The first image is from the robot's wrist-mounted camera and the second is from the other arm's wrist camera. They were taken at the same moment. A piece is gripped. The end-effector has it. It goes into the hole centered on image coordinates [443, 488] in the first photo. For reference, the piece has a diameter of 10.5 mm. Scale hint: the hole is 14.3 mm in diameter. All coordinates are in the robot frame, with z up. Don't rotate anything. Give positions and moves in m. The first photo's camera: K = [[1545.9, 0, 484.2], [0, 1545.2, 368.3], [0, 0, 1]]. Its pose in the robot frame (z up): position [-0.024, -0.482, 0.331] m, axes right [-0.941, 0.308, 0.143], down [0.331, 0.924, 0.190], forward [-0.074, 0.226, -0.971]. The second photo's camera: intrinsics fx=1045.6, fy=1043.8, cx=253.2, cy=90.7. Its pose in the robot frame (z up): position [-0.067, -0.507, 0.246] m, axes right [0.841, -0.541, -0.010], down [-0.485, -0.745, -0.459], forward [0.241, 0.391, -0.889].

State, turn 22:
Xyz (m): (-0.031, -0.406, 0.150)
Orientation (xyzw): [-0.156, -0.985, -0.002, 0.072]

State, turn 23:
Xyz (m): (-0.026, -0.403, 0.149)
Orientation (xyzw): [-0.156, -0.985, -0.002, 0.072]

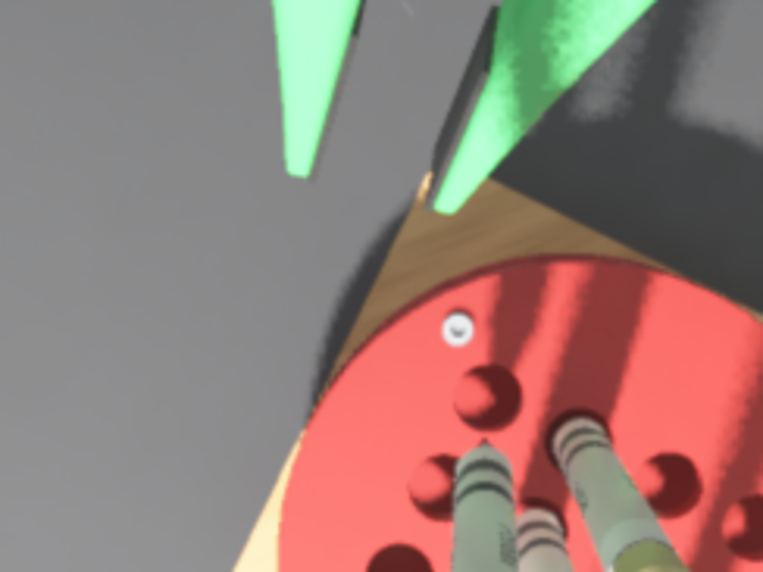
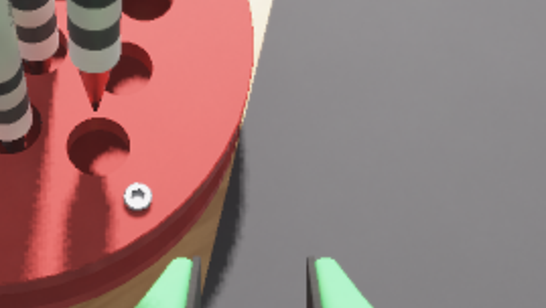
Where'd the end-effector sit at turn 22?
(-0.031, -0.406, 0.150)
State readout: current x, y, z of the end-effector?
(-0.026, -0.403, 0.149)
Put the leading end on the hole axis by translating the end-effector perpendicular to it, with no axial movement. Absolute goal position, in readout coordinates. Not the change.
(-0.015, -0.396, 0.149)
